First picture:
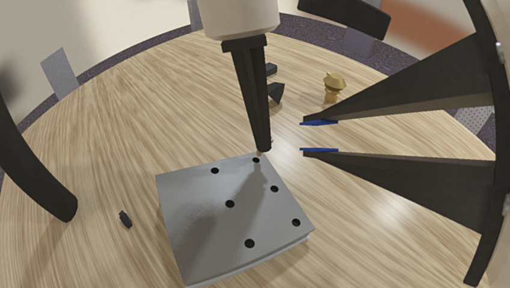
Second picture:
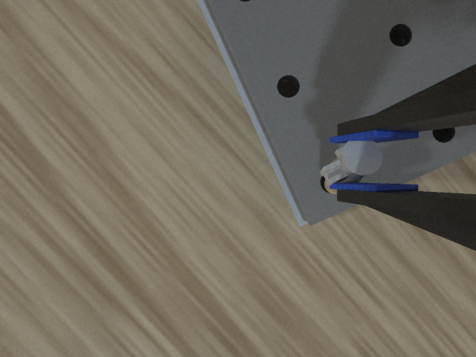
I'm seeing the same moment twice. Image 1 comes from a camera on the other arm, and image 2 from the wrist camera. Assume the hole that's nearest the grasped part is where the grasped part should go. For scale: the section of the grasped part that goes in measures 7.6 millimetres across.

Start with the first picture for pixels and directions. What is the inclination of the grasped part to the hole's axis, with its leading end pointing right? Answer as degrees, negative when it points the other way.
-4
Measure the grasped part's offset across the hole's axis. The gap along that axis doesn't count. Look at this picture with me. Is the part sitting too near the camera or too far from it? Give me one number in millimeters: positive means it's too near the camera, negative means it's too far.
-1.0 mm
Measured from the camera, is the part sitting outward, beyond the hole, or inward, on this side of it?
Outward
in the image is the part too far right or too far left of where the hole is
too far right
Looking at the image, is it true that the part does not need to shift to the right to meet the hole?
Yes
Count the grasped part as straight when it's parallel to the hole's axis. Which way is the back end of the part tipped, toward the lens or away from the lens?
Toward the lens
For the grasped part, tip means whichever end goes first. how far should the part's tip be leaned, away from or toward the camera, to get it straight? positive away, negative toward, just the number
-15°
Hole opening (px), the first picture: [256, 160]
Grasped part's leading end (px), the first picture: [258, 153]
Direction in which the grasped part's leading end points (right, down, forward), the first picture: [-0.17, 0.52, 0.84]
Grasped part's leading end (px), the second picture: [334, 184]
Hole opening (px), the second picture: [331, 182]
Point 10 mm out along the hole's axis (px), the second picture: [337, 182]
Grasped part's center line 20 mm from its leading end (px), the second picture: [348, 170]
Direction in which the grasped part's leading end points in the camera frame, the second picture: [0.00, 0.26, 0.97]
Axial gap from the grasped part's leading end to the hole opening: 9.9 mm
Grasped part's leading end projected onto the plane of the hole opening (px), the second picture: [328, 183]
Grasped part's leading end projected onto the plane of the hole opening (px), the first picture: [257, 159]
